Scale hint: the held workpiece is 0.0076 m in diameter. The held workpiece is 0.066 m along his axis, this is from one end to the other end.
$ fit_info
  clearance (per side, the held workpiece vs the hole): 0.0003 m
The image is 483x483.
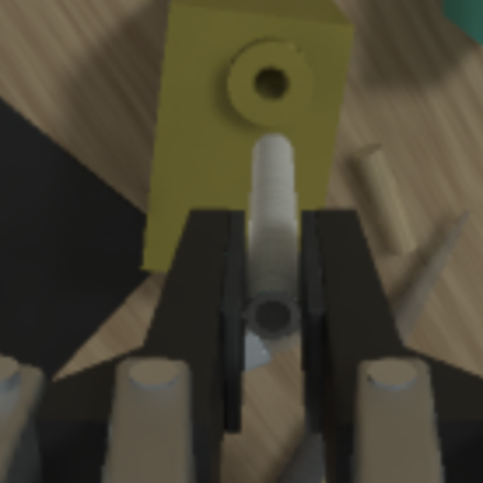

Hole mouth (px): (270, 84)
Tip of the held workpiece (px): (272, 152)
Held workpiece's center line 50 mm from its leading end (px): (272, 262)
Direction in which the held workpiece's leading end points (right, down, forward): [0.00, -0.39, 0.92]
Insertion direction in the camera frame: [-0.06, -0.39, 0.92]
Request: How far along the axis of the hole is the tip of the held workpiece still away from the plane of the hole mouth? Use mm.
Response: Hard to tell from nearly end-on: roughly 37 to 61 mm. A look from the side would settle it.
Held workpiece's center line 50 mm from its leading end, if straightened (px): (294, 261)
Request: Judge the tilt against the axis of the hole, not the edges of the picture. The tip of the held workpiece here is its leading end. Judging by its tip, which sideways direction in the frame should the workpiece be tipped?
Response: Left
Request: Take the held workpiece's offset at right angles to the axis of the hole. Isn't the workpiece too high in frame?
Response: No
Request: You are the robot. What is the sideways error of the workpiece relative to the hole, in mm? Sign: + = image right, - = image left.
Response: -2.3 mm
